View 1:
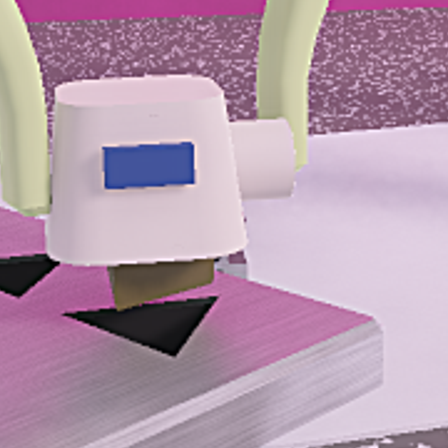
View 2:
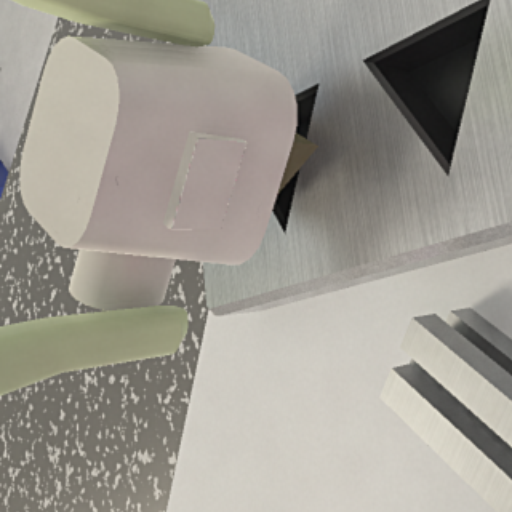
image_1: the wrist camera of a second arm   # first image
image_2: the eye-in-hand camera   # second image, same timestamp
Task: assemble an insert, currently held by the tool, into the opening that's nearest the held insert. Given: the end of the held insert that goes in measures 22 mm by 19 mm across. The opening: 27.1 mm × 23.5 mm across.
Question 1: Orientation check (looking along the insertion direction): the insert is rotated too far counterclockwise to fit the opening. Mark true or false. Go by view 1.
False
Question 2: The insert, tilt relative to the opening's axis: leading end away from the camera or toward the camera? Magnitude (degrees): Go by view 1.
0 degrees
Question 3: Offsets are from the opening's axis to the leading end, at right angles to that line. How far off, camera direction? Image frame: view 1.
6 mm too far from the camera.
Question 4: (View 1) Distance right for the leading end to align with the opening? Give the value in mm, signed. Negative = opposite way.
1
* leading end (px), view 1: (145, 288)
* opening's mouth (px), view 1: (151, 320)
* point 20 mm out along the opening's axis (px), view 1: (147, 213)
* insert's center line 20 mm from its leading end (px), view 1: (141, 182)
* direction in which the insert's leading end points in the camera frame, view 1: [0.04, 0.96, 0.27]
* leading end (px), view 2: (277, 157)
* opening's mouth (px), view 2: (275, 148)
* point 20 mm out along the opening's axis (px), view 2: (179, 139)
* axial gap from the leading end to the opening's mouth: 4 mm
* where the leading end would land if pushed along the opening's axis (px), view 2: (294, 158)
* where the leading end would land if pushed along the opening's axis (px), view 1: (146, 308)
